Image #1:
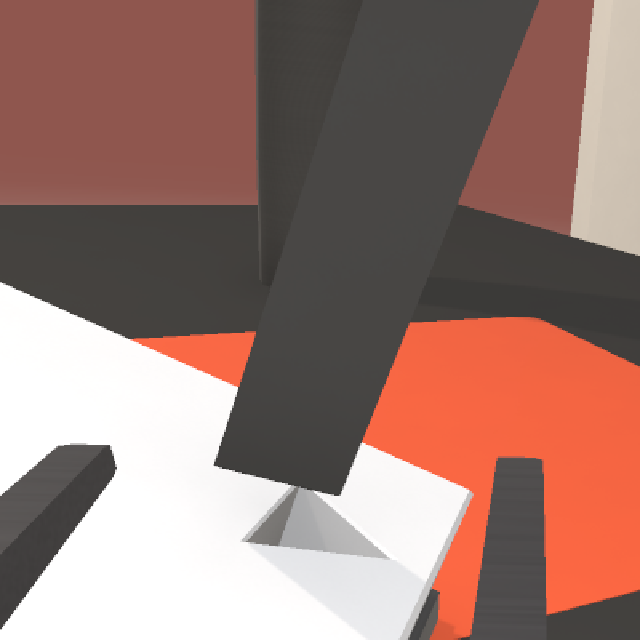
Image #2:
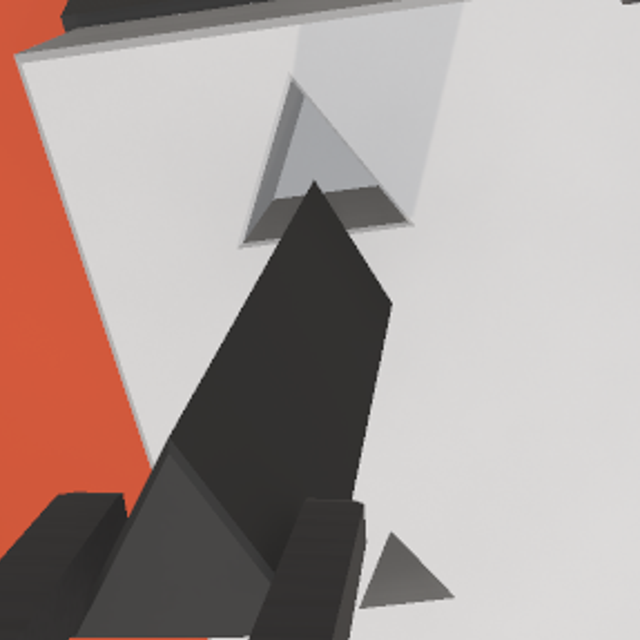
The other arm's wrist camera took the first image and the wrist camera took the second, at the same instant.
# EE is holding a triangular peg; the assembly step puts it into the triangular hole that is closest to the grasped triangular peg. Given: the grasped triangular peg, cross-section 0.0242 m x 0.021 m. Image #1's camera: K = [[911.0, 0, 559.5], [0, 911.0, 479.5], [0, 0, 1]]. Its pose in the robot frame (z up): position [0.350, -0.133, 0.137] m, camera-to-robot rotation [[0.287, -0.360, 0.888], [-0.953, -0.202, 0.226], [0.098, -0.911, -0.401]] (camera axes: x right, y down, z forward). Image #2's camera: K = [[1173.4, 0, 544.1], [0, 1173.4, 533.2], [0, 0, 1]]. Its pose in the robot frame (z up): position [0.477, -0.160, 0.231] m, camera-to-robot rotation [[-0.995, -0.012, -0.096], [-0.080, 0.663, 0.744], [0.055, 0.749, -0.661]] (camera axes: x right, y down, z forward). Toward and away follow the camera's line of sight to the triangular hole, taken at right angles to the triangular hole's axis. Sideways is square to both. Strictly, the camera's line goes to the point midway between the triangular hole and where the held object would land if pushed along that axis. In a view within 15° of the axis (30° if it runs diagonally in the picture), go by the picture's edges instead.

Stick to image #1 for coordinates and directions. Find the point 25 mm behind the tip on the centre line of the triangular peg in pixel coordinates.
(317, 356)
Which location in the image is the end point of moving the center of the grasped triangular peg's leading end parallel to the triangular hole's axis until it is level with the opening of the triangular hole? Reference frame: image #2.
(328, 245)
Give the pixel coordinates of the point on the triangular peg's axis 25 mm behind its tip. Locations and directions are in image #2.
(300, 307)
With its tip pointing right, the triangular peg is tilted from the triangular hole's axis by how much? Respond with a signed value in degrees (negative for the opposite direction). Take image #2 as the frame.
-1
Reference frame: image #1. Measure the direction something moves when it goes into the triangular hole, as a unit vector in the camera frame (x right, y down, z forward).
[-0.40, 0.83, 0.40]
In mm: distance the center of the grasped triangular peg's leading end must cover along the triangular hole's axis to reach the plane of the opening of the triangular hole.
9.4 mm
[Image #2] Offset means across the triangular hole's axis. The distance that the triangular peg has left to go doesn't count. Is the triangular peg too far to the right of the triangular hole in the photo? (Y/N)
Y
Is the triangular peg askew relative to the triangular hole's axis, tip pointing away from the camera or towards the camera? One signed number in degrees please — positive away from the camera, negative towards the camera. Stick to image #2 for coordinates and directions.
2
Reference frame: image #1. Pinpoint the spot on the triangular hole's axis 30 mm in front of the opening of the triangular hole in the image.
(361, 398)
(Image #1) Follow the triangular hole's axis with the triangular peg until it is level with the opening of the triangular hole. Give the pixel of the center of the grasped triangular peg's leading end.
(265, 503)
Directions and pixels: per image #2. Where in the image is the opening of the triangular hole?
(313, 184)
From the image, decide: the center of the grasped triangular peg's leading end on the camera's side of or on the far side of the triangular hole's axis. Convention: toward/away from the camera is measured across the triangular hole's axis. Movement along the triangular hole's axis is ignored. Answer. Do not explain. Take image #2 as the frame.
Far side
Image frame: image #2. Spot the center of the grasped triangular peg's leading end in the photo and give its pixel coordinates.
(320, 261)
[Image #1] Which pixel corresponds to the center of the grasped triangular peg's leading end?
(278, 464)
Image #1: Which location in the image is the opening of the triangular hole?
(315, 524)
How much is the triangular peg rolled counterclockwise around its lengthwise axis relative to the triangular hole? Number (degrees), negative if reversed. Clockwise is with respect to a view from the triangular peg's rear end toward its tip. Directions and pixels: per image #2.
-9
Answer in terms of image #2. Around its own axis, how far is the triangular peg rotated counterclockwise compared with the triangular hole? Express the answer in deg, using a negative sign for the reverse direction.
-9
